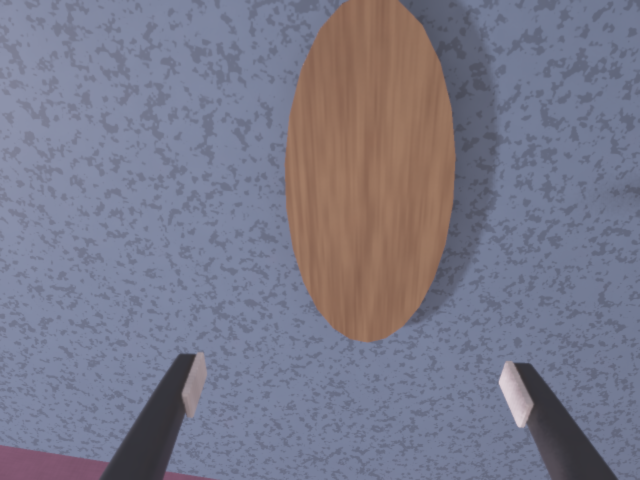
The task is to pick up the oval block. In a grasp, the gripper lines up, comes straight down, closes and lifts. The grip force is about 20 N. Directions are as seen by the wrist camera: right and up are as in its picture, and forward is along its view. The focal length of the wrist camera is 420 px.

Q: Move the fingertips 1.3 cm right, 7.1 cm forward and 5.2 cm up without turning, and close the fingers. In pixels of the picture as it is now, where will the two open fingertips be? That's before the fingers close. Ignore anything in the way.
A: (272, 210) and (464, 215)

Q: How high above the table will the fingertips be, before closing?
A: 0.7 cm

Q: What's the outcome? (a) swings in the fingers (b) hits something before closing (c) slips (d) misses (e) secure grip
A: e

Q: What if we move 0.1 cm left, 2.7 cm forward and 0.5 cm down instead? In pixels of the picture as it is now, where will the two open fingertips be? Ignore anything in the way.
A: (221, 355) and (467, 362)

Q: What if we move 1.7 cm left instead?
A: (152, 362) and (447, 371)

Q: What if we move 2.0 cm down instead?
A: (205, 426) and (501, 435)

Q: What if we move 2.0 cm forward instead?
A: (221, 346) and (477, 353)
